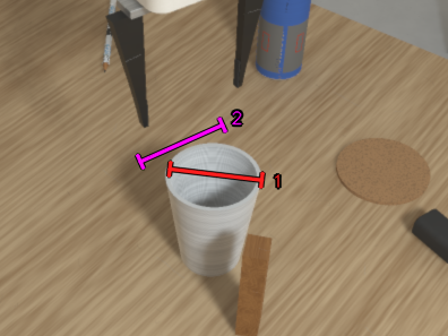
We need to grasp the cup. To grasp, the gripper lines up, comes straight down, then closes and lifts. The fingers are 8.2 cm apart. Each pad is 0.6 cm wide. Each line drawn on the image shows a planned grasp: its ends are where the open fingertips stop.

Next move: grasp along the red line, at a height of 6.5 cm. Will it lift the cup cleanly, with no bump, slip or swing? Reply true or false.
false
